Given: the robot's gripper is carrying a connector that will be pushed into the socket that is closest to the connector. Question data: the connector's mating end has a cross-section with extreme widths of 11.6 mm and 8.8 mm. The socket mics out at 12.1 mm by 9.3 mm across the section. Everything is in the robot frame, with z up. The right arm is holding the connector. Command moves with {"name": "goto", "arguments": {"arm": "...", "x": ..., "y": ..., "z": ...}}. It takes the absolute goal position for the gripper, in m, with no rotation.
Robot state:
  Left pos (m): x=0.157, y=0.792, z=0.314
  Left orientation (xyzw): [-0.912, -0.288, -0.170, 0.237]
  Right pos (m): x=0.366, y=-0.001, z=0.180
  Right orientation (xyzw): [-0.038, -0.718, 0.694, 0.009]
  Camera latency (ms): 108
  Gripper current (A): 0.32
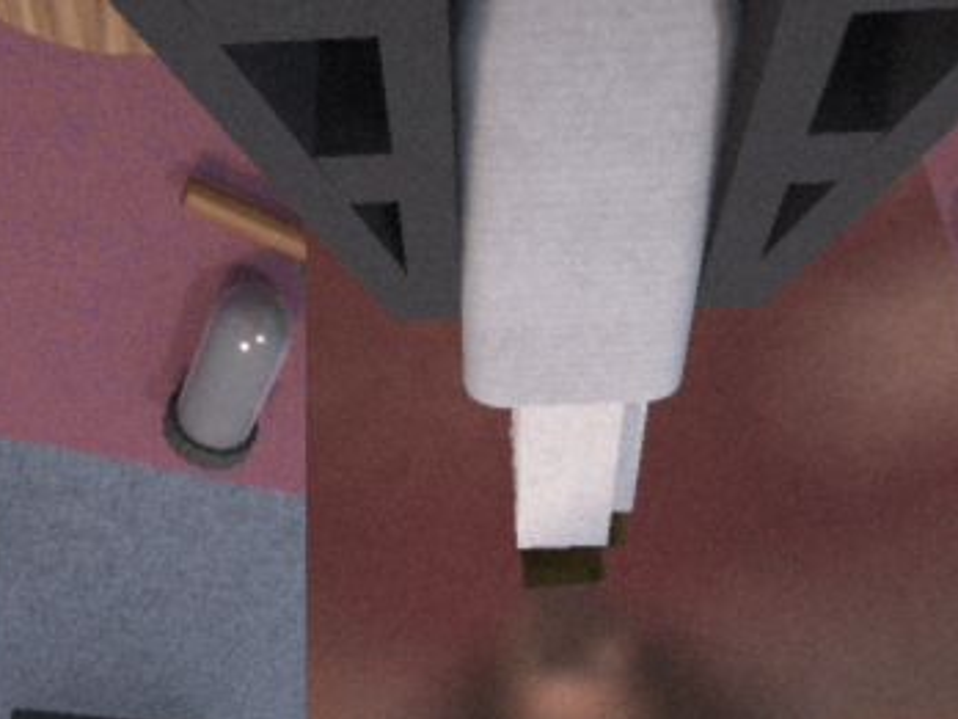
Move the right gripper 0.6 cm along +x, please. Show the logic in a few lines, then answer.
Now at x=0.366, y=-0.001, z=0.180
Move by x=0.006, y=0.000, z=0.000
x: 0.366 + 0.006 = 0.372
y: -0.001 + 0.000 = -0.001
z: 0.180 + 0.000 = 0.180
=> {"name": "goto", "arguments": {"arm": "right", "x": 0.372, "y": -0.001, "z": 0.180}}
